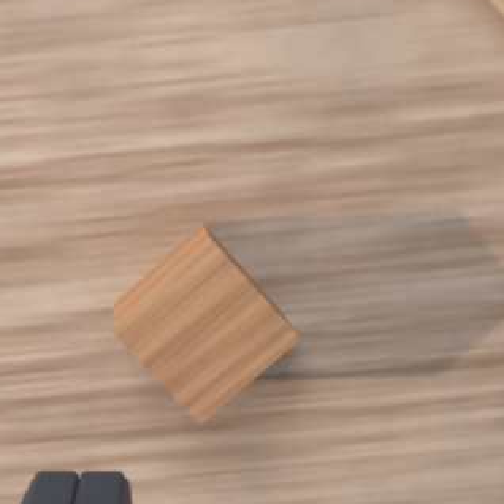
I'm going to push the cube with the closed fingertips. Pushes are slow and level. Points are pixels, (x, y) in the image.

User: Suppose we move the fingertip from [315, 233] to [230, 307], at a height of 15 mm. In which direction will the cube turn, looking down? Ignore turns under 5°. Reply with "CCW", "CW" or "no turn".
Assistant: CW
